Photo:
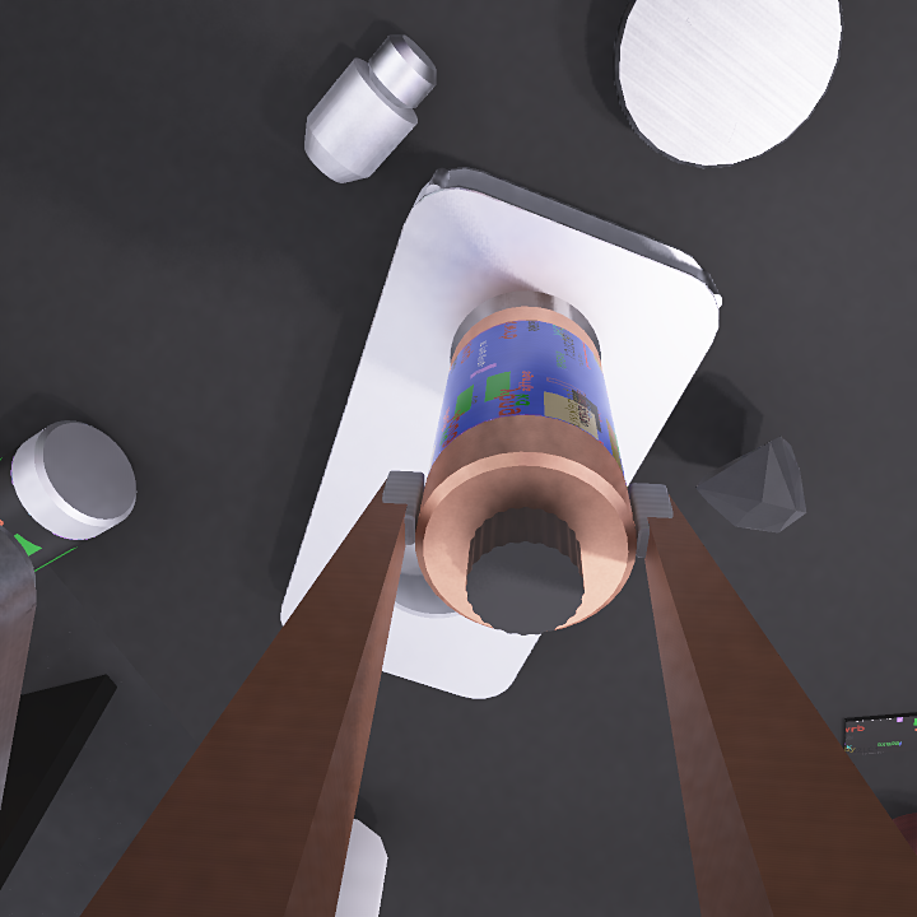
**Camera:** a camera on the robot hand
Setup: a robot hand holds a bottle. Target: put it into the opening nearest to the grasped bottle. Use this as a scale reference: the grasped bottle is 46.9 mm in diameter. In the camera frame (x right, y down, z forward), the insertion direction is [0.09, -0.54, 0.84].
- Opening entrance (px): [524, 362]
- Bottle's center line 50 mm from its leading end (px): [525, 456]
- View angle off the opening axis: 26 degrees
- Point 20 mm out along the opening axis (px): [523, 392]
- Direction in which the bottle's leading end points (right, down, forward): [0.07, -0.49, 0.87]
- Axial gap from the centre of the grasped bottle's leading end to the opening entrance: 11 mm
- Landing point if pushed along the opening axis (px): [526, 362]
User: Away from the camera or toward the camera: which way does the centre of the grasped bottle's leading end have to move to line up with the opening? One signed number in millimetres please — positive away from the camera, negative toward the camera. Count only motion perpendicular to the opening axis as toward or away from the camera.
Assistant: 0
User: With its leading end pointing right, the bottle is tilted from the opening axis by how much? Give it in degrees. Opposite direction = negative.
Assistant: -1
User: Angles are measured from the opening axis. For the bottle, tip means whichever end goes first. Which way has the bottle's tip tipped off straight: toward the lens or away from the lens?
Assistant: Away from the lens, by 3°.
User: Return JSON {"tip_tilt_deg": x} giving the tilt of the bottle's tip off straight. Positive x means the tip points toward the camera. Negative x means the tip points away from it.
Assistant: {"tip_tilt_deg": -3}
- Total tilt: 3 degrees
